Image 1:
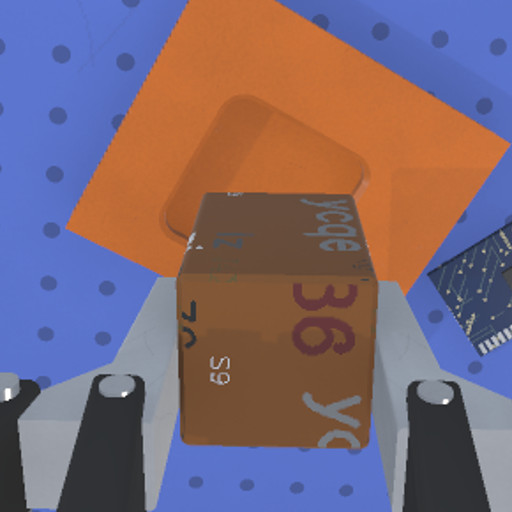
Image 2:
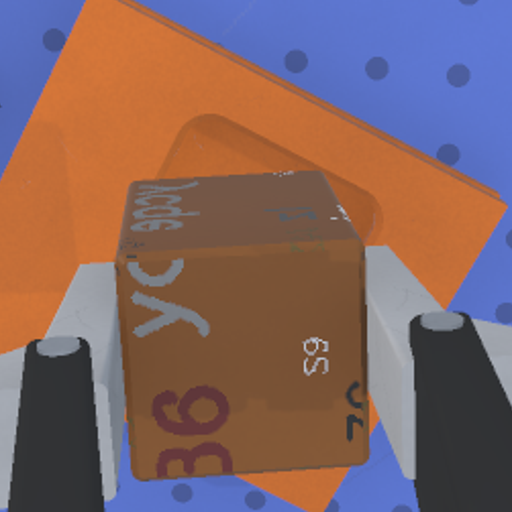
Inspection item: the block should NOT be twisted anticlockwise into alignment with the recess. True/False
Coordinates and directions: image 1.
True
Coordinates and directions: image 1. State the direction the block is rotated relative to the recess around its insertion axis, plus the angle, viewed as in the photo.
counterclockwise, 30.2°
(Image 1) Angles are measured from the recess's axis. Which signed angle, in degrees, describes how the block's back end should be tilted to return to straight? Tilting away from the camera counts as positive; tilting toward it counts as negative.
+2.3°
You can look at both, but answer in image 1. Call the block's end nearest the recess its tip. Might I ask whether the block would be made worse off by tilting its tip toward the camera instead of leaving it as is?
No
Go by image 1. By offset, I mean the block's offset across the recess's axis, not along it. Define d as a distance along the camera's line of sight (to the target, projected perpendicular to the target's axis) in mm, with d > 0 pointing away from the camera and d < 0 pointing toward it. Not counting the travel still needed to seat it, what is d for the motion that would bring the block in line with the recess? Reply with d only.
-5
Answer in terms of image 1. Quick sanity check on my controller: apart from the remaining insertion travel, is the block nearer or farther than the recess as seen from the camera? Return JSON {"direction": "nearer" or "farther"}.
{"direction": "farther"}
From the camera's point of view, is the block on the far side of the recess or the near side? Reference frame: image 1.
The far side
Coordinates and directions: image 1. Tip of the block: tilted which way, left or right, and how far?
5.7° to the right
